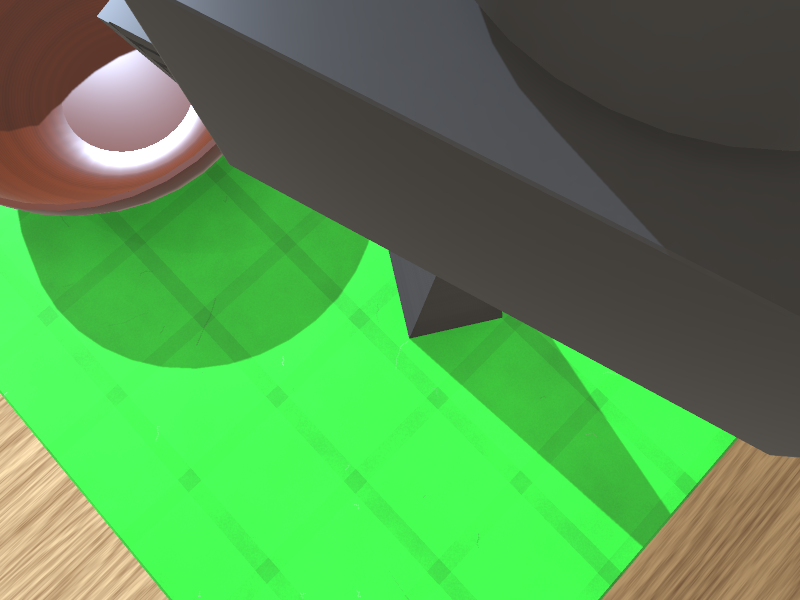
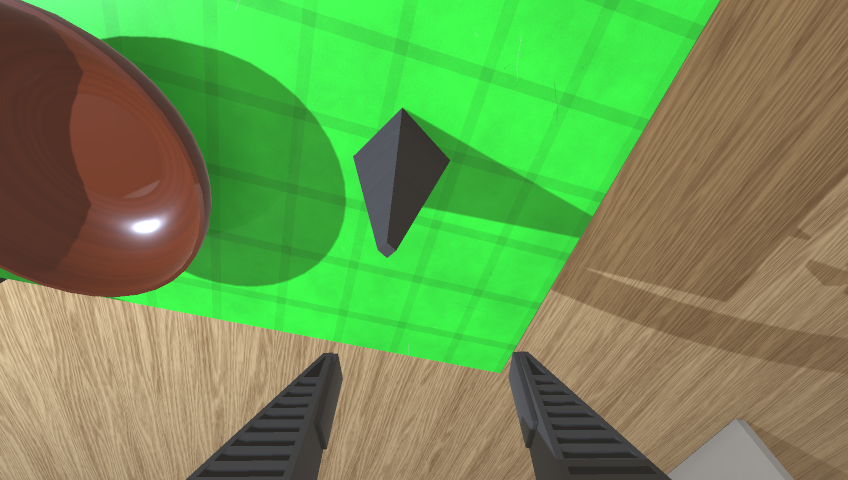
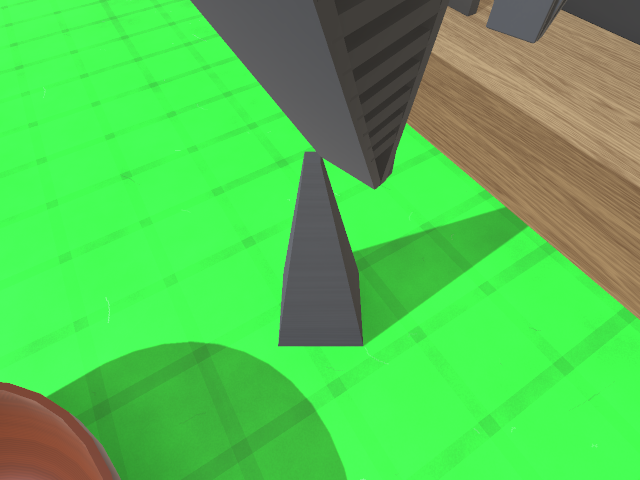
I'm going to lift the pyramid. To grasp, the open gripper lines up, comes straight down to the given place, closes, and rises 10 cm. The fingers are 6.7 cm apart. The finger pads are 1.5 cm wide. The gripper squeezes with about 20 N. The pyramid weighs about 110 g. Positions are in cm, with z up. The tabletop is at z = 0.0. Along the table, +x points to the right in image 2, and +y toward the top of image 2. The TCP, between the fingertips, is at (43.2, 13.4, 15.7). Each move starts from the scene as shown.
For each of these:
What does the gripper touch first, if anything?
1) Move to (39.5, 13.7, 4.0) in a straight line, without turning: The pyramid
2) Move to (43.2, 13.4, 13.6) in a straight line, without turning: Nothing
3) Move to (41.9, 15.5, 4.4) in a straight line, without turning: The pyramid
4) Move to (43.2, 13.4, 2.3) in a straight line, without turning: The pyramid
